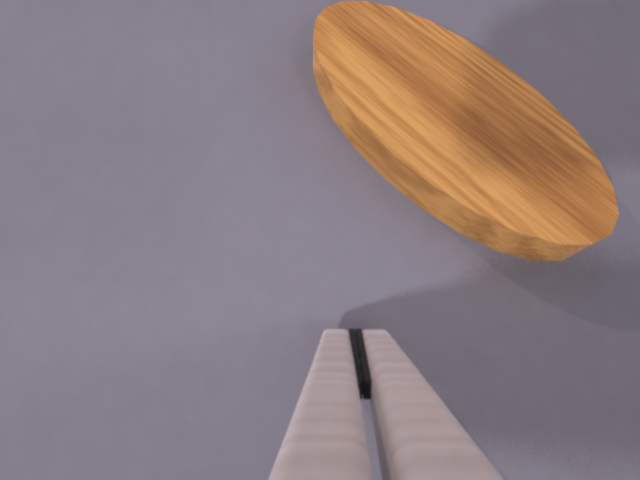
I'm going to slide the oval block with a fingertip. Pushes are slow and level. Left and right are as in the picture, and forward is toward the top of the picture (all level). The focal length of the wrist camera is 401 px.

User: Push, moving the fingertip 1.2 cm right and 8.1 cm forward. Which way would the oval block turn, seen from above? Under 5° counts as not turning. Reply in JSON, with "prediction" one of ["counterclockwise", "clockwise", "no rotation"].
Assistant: {"prediction": "clockwise"}

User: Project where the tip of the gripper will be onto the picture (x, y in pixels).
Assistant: (383, 86)

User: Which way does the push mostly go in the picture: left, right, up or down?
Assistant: up
